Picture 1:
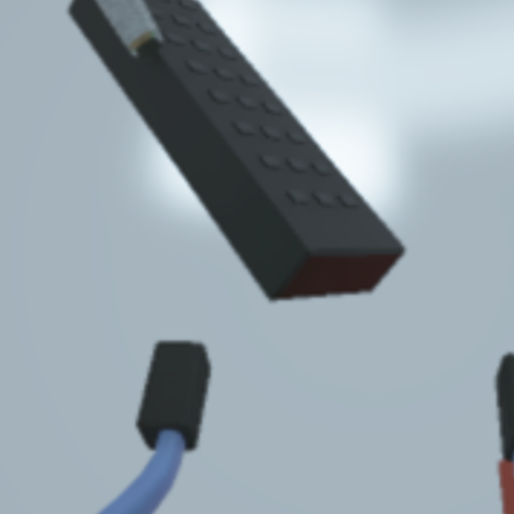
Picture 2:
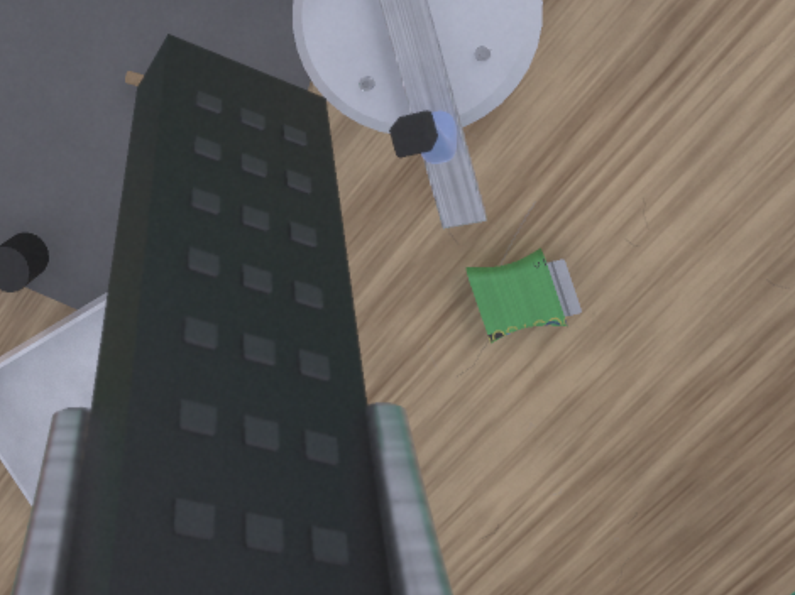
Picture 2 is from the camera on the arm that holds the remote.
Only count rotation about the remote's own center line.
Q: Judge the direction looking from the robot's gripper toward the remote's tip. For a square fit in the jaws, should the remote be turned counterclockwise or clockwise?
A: counterclockwise
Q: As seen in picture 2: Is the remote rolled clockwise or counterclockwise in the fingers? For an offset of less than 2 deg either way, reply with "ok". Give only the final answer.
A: clockwise
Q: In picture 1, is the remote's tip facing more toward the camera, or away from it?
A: toward
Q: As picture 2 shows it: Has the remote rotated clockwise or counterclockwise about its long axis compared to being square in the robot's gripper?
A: clockwise
